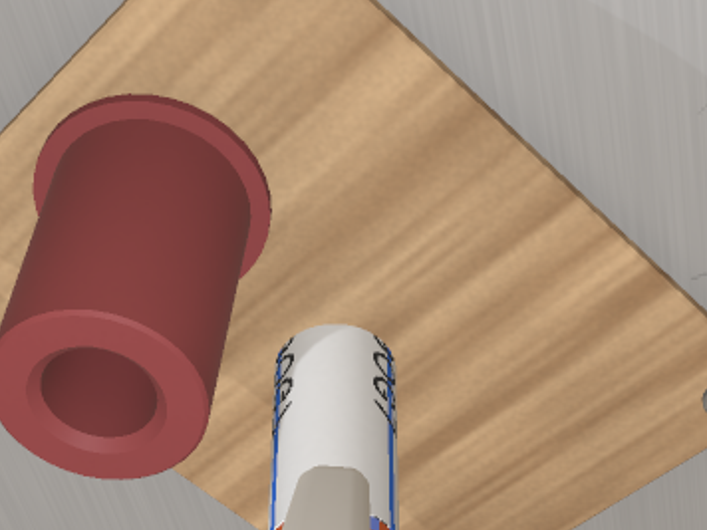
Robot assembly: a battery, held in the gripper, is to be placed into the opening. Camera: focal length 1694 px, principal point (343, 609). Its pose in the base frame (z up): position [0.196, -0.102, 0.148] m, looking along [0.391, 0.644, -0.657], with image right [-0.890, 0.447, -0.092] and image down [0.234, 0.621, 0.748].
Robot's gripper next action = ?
Swing the battery's back end 5 deg to the left, pivoting on its leading end. Move the battery 0.0201 m to the left and 0.0124 m further from the camera. Then guide it straight in.
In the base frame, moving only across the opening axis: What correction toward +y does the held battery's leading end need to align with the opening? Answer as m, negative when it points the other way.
-0.0030
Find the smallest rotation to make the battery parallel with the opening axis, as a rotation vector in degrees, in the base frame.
[4, 4, 0]
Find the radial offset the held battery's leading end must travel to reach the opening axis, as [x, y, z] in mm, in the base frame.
[23.4, -3.0, 0.0]
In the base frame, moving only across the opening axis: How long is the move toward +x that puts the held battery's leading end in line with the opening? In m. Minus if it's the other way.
0.0234
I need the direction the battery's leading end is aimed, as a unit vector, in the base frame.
[0.06, -0.07, -1.00]
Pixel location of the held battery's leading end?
(335, 367)
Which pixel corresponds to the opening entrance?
(96, 401)
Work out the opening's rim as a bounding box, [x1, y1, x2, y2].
[37, 356, 155, 445]
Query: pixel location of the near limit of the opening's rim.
(103, 357)
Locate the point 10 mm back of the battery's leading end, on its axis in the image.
(334, 449)
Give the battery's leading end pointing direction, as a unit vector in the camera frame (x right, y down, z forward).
[0.00, -0.77, 0.64]
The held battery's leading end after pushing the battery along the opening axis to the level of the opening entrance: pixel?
(337, 350)
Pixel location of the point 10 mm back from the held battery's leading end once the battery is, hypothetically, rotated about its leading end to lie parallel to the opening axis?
(323, 446)
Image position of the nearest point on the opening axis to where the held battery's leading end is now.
(92, 417)
